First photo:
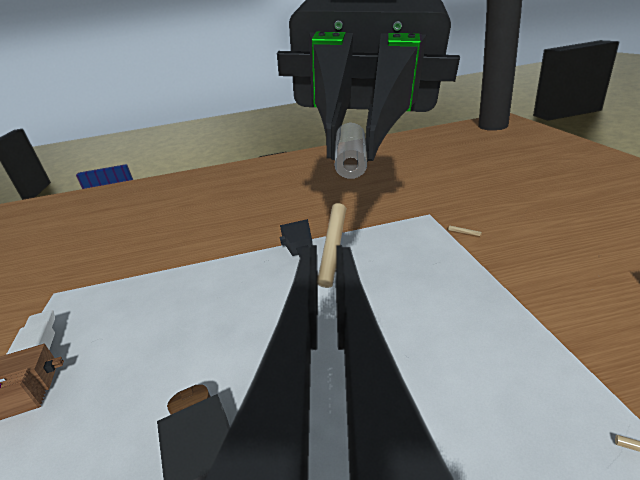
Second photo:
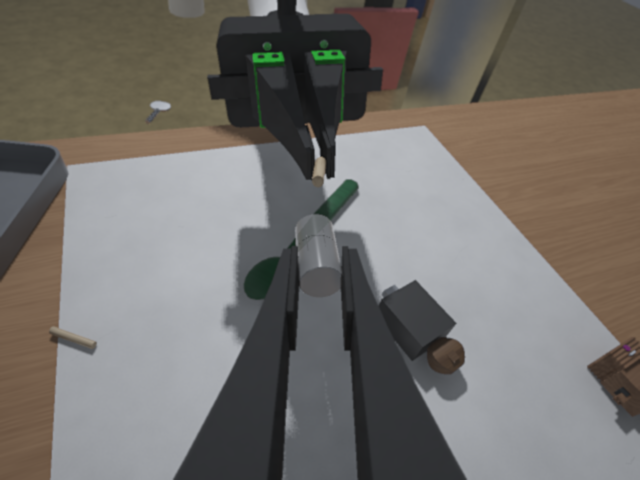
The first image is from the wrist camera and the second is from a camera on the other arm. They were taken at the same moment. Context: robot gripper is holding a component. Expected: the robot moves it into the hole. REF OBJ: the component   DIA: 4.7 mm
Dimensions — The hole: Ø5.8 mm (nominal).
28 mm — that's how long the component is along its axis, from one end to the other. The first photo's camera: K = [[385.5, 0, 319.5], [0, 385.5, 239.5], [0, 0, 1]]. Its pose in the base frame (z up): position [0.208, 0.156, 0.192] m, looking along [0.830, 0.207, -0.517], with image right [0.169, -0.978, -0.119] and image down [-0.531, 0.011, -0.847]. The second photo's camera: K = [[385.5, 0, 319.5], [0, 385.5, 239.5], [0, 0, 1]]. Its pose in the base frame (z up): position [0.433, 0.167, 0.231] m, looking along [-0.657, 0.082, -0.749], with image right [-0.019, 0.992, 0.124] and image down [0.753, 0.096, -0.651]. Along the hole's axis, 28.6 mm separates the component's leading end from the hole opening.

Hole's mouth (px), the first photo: (350, 164)
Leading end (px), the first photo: (339, 208)
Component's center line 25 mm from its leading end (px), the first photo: (326, 274)
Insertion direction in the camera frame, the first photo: [0.05, -0.66, 0.75]
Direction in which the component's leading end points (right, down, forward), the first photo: [0.17, -0.81, 0.56]
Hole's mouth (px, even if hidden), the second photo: (314, 229)
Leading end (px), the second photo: (318, 181)
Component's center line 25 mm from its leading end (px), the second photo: (320, 164)
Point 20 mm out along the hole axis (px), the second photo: (309, 195)
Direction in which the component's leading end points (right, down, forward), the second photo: [-0.03, 0.44, -0.90]
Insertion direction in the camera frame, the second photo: [0.10, 0.64, -0.76]
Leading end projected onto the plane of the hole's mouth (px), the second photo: (326, 227)
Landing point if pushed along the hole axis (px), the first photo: (340, 163)
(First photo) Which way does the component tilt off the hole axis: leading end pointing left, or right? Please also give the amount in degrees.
Right, 8°
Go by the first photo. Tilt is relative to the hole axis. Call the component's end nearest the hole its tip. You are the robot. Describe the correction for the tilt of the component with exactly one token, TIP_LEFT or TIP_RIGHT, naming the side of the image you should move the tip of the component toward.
TIP_LEFT
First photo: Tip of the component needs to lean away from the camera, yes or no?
Yes
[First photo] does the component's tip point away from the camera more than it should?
no
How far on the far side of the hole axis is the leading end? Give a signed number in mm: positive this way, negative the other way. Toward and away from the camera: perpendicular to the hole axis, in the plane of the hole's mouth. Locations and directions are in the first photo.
-0.6
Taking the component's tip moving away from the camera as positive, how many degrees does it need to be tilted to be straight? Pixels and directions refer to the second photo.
15°
